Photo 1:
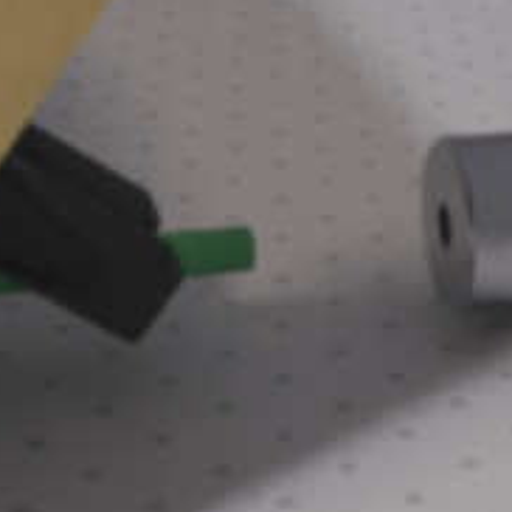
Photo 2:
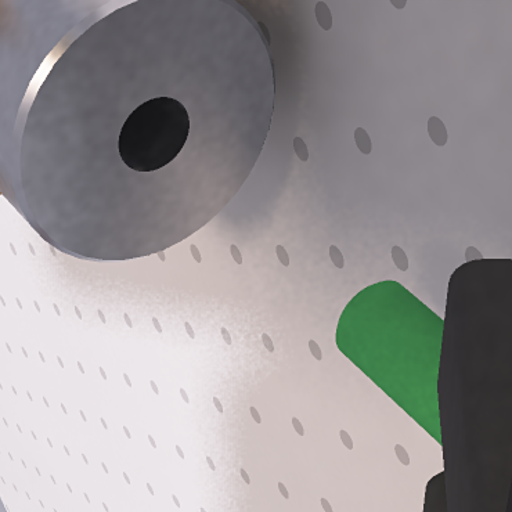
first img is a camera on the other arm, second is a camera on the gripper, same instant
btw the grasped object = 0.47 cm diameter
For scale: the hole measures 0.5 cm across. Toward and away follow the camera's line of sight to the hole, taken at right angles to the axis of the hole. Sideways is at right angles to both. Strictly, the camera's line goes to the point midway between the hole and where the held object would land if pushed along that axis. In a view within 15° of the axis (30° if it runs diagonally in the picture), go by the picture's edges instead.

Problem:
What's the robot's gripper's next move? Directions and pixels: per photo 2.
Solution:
It's lined up and straight, so push it straight in.
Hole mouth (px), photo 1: [444, 225]
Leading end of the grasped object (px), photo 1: [252, 248]
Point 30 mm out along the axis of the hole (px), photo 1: [155, 252]
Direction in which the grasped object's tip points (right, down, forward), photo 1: [0.93, -0.11, 0.34]
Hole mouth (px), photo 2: [154, 135]
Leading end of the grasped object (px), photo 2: [366, 314]
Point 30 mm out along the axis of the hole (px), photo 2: [484, 430]
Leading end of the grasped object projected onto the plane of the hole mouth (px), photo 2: [161, 132]
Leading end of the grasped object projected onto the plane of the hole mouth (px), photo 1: [444, 230]
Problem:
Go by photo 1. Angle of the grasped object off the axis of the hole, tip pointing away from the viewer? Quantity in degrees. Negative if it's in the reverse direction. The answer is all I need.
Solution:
0
